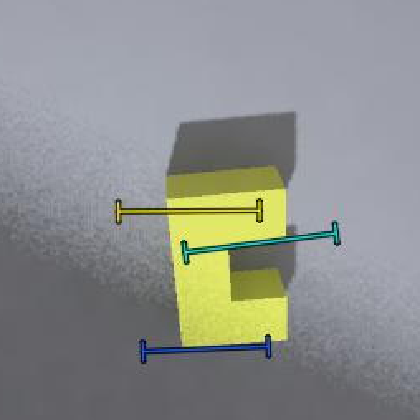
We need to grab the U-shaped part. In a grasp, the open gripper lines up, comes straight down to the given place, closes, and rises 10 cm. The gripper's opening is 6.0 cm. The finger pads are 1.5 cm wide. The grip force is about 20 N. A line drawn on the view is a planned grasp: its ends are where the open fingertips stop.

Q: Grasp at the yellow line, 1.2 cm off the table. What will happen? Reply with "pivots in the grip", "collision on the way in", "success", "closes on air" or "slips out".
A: collision on the way in
